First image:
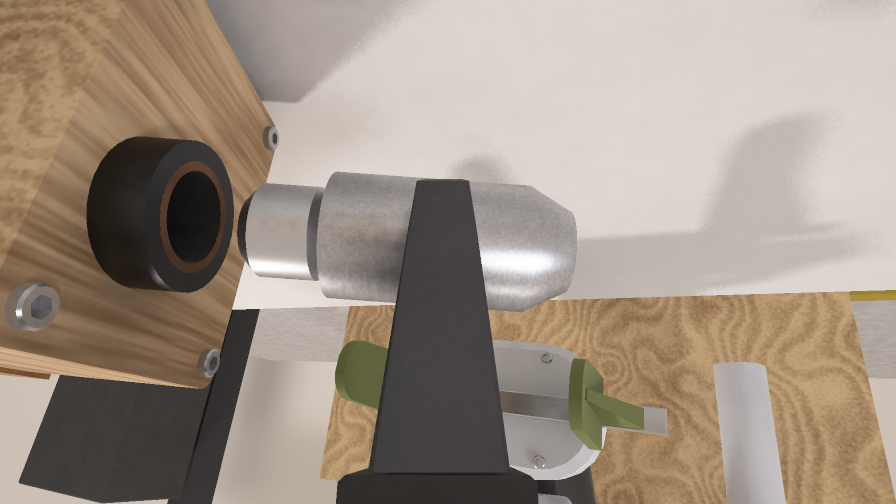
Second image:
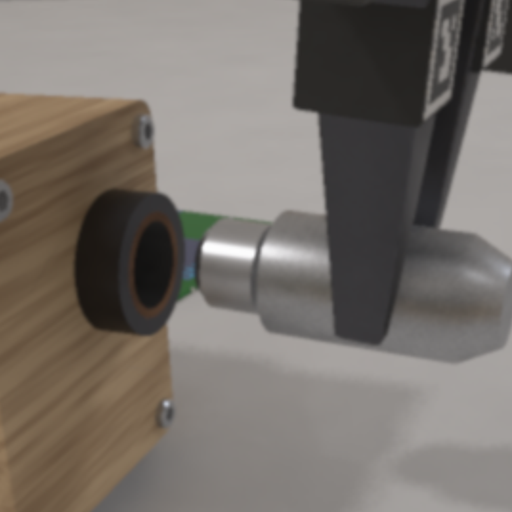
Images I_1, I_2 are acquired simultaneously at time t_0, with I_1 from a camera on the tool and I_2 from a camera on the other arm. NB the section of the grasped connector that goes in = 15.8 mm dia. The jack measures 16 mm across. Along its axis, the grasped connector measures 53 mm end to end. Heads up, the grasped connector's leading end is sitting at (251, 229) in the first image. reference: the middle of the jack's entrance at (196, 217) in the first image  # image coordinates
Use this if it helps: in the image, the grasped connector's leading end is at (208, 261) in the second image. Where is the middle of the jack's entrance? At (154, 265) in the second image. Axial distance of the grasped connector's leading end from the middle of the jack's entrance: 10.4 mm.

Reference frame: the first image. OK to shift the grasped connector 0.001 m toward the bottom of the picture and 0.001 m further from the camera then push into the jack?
No. That move goes the wrong way. Tilt the grasped connector's tail end 2° nearer to the camera, pivoting on its tip. Move the grasped connector 0.001 m toward the top of the picture and 0.001 m further from the camera. Then slide it straight in.
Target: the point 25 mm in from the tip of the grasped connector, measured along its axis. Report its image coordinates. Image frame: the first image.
(399, 239)
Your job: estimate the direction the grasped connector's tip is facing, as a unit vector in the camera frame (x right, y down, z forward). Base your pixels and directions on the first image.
[-1.00, -0.07, 0.00]
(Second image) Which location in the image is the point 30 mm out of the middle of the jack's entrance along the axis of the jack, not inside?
(312, 282)
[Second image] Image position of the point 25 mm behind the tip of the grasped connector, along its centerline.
(342, 281)
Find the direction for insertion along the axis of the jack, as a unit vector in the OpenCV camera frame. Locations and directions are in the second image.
[-0.93, -0.13, 0.34]
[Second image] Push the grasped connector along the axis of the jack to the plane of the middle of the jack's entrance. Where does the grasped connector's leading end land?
(154, 255)
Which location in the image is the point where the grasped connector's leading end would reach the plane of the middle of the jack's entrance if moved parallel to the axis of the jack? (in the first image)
(191, 224)
